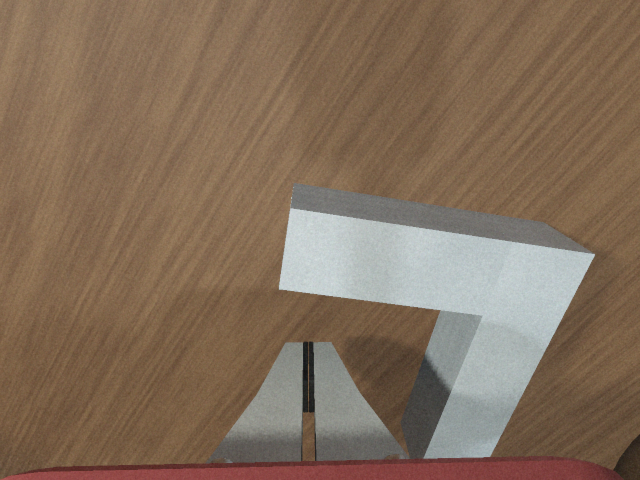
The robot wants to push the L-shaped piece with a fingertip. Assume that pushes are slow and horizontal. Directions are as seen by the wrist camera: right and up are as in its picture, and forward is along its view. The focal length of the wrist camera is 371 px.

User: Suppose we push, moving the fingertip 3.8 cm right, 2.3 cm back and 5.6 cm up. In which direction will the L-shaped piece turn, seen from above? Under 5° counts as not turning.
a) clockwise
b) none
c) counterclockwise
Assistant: a

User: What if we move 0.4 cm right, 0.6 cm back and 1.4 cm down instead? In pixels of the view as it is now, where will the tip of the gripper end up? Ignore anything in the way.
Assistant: (320, 405)

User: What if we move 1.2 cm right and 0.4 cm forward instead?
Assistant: (341, 352)

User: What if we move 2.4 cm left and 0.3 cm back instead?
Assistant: (236, 358)

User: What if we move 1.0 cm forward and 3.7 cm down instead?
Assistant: (309, 447)

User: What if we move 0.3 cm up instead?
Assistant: (308, 347)
